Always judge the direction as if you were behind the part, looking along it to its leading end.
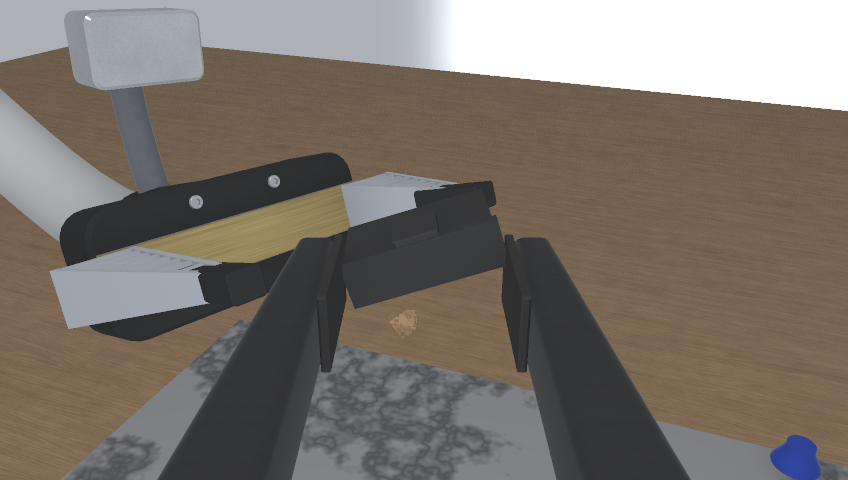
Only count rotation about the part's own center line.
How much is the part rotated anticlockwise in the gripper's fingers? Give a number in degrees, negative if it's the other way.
17
